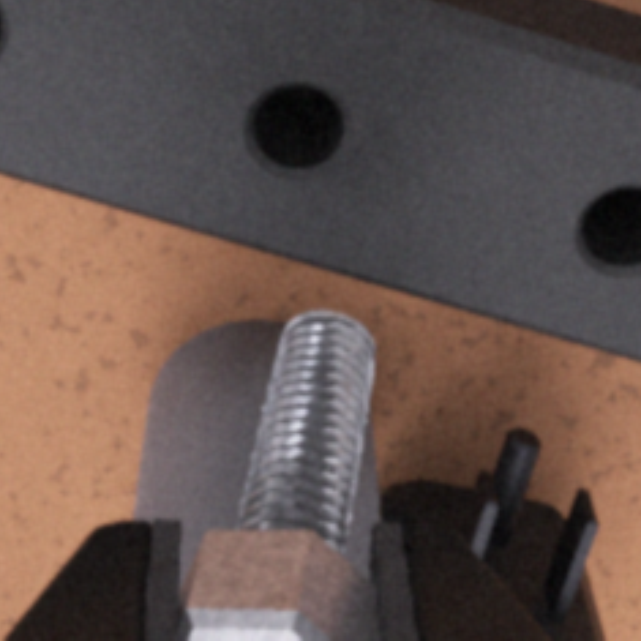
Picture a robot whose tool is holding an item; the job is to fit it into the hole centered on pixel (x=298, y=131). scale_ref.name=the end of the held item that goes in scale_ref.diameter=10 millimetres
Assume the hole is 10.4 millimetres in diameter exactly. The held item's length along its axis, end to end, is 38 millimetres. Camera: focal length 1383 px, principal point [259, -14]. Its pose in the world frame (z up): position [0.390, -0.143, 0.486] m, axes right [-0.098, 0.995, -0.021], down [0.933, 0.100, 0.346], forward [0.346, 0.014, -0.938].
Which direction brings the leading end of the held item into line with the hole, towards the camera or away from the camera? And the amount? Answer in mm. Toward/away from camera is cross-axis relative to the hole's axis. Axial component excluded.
towards, 14.5 mm
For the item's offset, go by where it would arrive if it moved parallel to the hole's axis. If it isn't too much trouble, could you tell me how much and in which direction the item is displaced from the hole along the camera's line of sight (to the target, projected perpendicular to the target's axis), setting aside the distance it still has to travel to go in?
14.5 mm away from the camera
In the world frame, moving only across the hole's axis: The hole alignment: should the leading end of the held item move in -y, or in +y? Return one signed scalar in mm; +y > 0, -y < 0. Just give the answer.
-4.6
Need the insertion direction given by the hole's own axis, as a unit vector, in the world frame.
[0.00, 0.00, -1.00]
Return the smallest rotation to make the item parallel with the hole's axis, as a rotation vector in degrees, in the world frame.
[-8, -11, 0]
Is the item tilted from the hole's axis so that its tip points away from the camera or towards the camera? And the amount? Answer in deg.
towards, 10°
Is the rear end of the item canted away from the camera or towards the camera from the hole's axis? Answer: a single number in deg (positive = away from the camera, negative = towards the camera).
10
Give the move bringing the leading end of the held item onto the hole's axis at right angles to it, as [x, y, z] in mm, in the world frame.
[-14.0, -4.6, 0.0]
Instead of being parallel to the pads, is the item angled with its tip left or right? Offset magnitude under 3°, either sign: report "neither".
right
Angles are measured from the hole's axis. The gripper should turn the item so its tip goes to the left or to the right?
So the tip goes to the left.
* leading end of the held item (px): [329, 343]
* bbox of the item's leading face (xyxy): [283, 308, 375, 377]
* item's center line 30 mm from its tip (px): [278, 600]
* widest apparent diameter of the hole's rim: 93 px
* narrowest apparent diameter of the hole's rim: 83 px
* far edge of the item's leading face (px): [331, 377]
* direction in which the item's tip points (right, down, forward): [0.19, -0.50, 0.84]
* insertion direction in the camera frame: [0.02, -0.35, 0.94]
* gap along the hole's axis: 19.5 mm
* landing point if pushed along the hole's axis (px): [324, 244]
